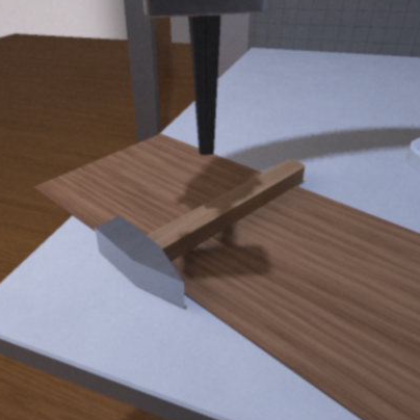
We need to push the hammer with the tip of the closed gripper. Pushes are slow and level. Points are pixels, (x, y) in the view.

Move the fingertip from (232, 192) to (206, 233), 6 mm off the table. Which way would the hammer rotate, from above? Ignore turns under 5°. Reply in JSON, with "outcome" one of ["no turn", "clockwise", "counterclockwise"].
{"outcome": "clockwise"}
